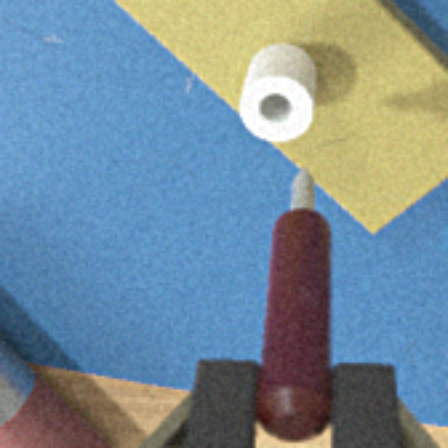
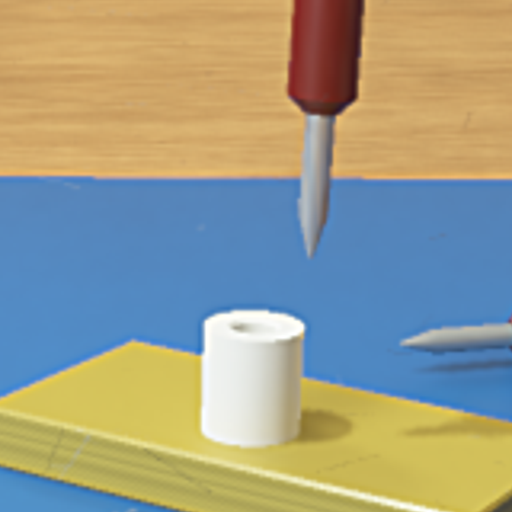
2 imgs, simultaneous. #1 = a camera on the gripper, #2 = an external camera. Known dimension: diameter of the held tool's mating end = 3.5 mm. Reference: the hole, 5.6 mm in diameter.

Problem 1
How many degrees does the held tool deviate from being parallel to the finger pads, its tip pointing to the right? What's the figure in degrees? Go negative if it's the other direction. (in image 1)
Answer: 0
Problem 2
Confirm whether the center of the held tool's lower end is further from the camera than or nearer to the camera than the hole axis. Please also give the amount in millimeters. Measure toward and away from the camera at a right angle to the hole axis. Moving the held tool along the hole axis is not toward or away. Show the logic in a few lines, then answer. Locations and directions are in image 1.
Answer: Image 1: tip at (304, 168), hole at (276, 109)
Image 2: tip at (310, 258), hole at (254, 326)
Let g be the gap along the axis, d the offset away from image 1's camera, and s the offset to the right in image 1
s ≈ 5.9 mm
In image 1 it looks 8.3 mm out along the axis: 0.47 g + 0.88 d - 0.03 s = 8.3
In image 2 it looks 8.3 mm out along the axis: 0.96 g - 0.29 d + 0.03 s = 8.3
Solving: g = 9.8 mm, d = 4.4 mm
=> further, 4.4 mm
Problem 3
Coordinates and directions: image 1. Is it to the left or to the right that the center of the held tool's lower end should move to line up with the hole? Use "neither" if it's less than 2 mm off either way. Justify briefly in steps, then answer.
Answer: Tip at (304, 168), hole at (276, 109)
Gap along the axis ≈ 9.8 mm
Pushed straight in, it lands at (308, 138)
Its miss has a component of 35.7 px to the right
Scale that way ≈ 6.02 px/mm
Offset = 35.7 / 6.02 = 5.9 mm
=> left
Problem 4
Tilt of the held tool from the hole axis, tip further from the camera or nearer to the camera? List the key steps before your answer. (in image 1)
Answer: Tip at (304, 168)
50 mm back along its center line: (296, 369)
If it were straight, that would be at (277, 383)
The difference has a component of 15.4 px nearer to the camera
At about 6.21 px/mm, that's 15.4 / 6.21 = 2.5 mm
Its tail end leans asin(2.5 / 50) = 3° that way, so its tip points further from the camera
=> further
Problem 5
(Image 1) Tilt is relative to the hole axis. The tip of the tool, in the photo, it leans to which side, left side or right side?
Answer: left
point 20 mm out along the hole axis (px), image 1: (264, 171)
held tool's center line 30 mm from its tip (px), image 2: (328, 8)
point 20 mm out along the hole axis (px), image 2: (259, 166)
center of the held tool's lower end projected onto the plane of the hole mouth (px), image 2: (307, 336)
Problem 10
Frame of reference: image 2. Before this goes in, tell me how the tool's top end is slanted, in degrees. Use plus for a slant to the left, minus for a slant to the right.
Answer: -2°
